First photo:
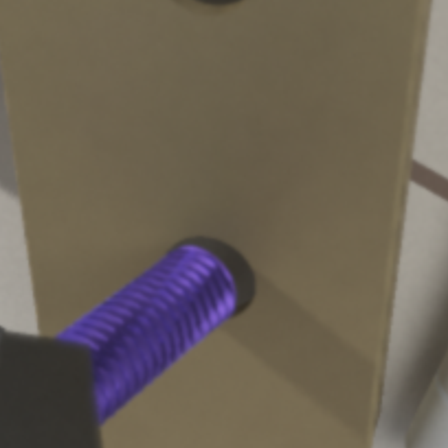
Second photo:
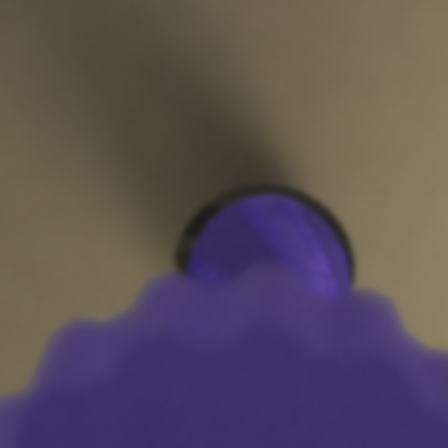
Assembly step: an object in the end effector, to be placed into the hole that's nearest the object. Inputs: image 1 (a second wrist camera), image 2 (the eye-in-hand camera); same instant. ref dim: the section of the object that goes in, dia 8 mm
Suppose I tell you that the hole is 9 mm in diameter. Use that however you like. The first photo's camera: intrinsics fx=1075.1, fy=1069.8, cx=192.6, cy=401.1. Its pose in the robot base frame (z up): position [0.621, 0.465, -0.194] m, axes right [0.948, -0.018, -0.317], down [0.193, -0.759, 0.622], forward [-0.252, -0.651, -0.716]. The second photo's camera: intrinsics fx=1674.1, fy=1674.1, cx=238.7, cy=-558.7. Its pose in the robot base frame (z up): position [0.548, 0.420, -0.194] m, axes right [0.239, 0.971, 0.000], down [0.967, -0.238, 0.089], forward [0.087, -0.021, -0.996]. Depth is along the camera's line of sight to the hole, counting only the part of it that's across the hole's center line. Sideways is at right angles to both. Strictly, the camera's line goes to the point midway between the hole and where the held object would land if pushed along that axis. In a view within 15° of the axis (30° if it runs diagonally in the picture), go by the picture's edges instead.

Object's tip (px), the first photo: [201, 283]
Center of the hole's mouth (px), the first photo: [208, 279]
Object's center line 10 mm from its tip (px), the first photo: [134, 336]
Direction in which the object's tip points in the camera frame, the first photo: [0.57, -0.52, 0.64]
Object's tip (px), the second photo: [267, 278]
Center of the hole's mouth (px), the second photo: [264, 271]
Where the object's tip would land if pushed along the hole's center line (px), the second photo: [267, 264]
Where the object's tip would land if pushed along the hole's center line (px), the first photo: [205, 276]
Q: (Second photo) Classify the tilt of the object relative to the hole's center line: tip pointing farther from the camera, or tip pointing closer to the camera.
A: Farther
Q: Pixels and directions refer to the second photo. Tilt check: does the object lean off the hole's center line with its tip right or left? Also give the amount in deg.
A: 1.4° right
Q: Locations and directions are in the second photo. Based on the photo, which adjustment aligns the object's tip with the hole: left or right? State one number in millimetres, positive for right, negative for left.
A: -0.1
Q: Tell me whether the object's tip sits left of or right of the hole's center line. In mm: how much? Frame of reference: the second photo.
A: 0.1 mm right
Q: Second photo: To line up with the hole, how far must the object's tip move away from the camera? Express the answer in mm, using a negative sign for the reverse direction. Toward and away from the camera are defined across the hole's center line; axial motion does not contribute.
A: 0.3
